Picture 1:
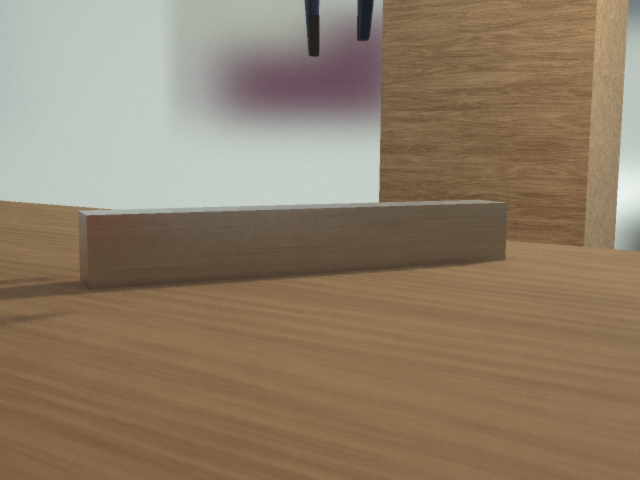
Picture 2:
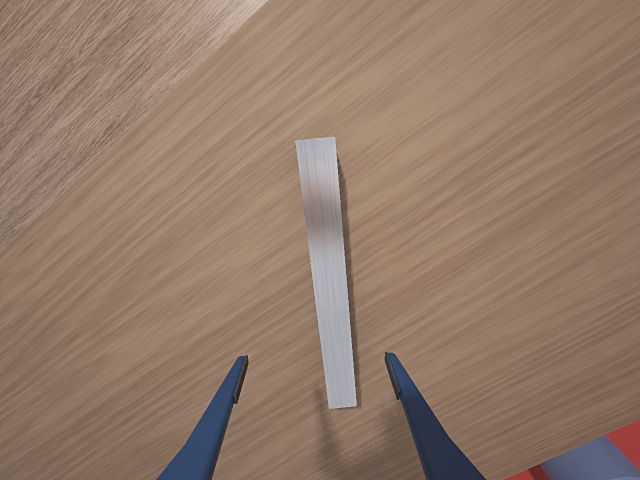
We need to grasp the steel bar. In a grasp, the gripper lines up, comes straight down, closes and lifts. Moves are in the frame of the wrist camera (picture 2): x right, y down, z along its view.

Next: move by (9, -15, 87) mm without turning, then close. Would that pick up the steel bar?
Yes.

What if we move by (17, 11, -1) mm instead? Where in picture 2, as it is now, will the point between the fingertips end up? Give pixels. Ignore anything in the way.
(354, 382)

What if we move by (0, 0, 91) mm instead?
(317, 309)

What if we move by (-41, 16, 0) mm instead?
(227, 392)

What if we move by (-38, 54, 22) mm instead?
(245, 441)

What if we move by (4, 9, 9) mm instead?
(324, 367)

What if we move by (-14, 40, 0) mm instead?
(286, 445)

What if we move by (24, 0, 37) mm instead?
(358, 332)

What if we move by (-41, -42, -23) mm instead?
(210, 272)
